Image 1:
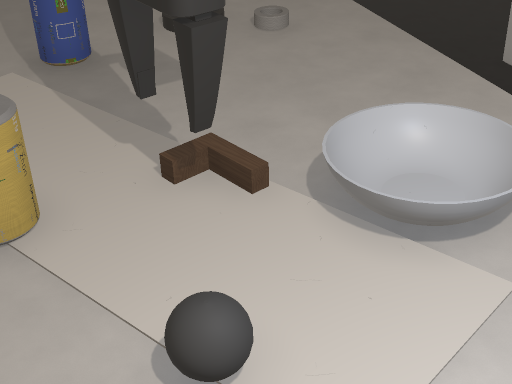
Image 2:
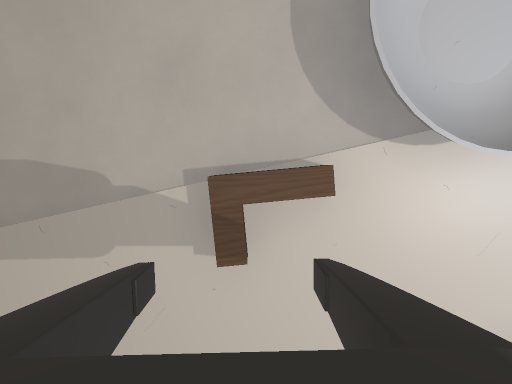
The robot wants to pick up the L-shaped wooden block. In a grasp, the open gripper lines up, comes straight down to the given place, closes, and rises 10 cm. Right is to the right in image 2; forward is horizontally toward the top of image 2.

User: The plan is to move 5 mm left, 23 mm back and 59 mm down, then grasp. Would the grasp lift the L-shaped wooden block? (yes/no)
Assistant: no

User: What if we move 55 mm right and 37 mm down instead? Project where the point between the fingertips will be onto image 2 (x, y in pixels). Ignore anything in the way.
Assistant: (321, 255)

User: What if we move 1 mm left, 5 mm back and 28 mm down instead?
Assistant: (235, 267)

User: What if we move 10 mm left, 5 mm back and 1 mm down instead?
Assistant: (215, 283)

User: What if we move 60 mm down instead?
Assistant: (239, 246)
